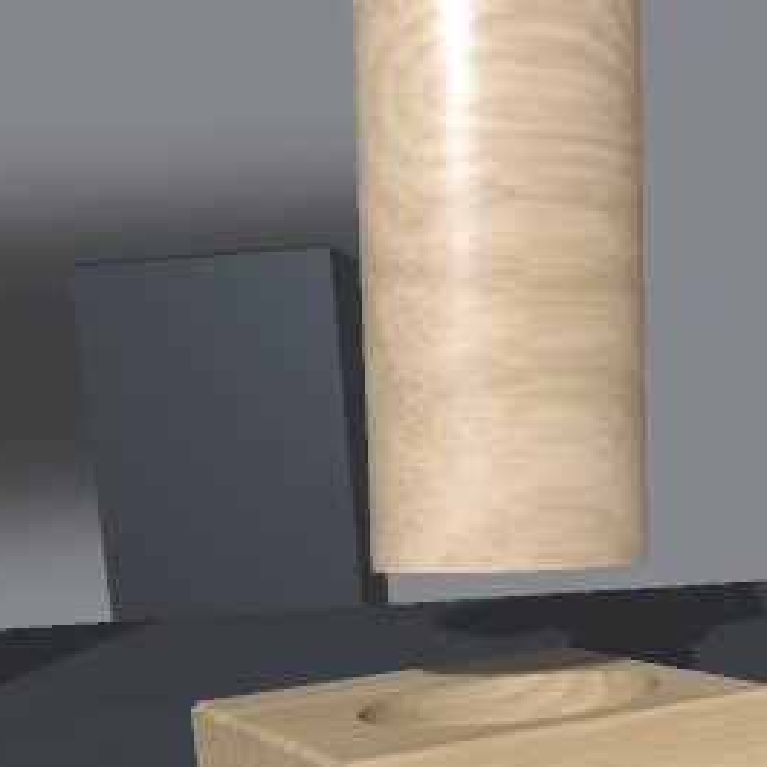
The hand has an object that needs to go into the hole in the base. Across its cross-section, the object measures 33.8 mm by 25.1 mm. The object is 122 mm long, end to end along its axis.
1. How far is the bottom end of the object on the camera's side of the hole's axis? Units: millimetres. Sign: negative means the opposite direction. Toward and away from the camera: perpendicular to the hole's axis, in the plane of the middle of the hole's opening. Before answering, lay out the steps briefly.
Lower end at (512, 565), hole at (511, 697)
Gap along the axis ≈ 15.5 mm
Pushed straight in, it lands at (522, 695)
Its miss has a component of 1.0 px away from the camera
Scale that way ≈ 1.47 px/mm
Offset = 1.0 / 1.47 = 0.7 mm
Final answer: -0.7
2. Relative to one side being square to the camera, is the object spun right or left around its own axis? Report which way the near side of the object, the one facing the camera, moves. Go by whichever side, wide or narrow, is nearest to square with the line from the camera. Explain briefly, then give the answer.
Across its lower end, its midline runs from (380, 572) to (632, 558)
Square to the camera, that would run from (368, 568) to (655, 561)
So it's rolled about 29° right
Final answer: Right
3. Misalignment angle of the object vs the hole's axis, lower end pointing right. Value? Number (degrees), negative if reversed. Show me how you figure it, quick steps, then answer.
Lower end at (512, 565)
50 mm back along its center line: (500, 118)
If it were straight, that would be at (478, 116)
The difference has a component of 21.8 px right
At about 8.96 px/mm, that's 21.8 / 8.96 = 2.4 mm
Its top leans asin(2.4 / 50) = 3° that way, so its lower end points left
Final answer: -3
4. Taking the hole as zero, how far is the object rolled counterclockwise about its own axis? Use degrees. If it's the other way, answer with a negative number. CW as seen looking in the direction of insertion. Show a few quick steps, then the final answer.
Across its lower end, its midline runs from (380, 572) to (632, 558)
Matched to the hole, that would run from (379, 572) to (633, 558)
So it's rolled about 1° counterclockwise
Final answer: +1
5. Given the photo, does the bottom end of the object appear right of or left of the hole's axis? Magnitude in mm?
Right, 1.2 mm
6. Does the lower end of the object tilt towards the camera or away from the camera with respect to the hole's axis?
Towards
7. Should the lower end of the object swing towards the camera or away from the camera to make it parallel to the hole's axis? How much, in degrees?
Away, 2°
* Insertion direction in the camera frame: [0.07, 0.98, 0.18]
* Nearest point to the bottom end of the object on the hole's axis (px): (501, 566)
